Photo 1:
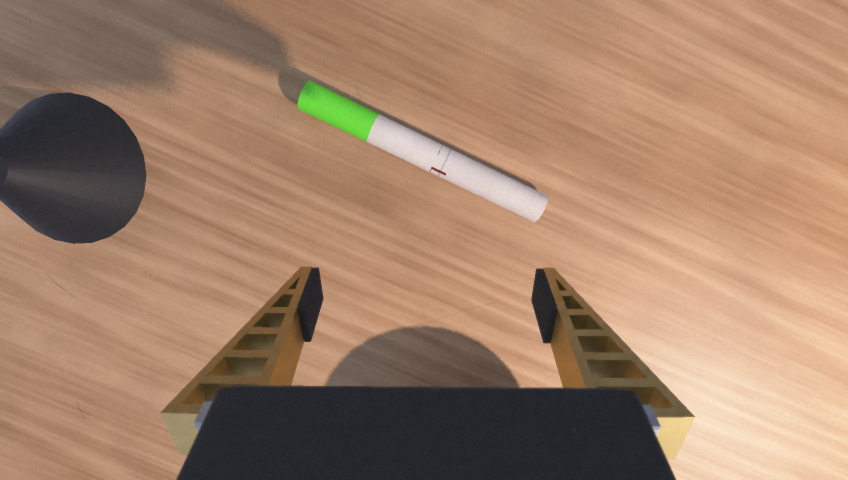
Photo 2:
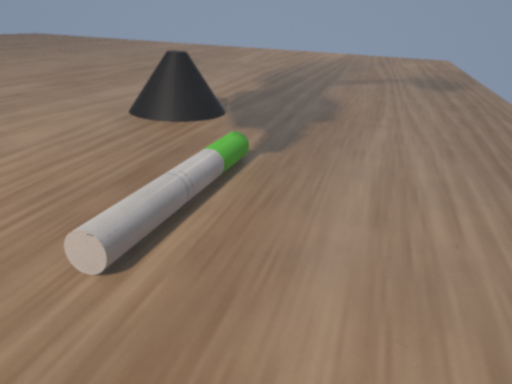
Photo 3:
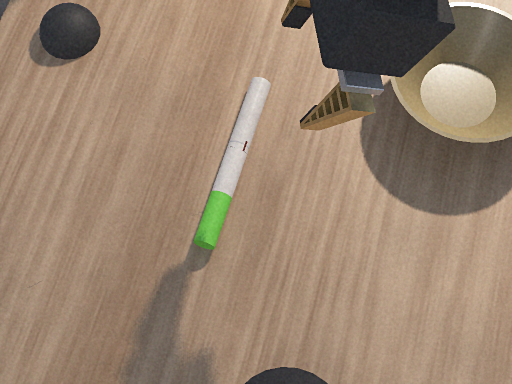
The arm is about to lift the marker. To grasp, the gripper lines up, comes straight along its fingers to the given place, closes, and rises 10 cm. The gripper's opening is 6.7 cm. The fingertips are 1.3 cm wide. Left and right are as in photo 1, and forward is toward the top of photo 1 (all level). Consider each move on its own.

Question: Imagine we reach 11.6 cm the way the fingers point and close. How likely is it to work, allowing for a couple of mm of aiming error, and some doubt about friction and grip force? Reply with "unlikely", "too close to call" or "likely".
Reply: unlikely

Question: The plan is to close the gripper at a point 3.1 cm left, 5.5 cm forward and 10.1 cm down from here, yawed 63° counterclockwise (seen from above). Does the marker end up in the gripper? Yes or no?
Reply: No

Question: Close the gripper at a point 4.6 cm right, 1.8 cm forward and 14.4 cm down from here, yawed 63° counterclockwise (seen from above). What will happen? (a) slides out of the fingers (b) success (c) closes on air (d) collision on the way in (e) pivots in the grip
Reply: d

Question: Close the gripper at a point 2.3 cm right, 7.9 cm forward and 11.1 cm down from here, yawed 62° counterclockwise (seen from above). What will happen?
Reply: A finger hits the marker on the way in.

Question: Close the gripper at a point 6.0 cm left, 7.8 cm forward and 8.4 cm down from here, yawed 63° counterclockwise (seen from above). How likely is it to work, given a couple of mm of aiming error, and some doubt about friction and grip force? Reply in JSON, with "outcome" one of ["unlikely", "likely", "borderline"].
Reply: {"outcome": "unlikely"}

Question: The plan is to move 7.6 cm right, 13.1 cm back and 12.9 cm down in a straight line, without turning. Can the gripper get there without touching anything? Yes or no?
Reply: No
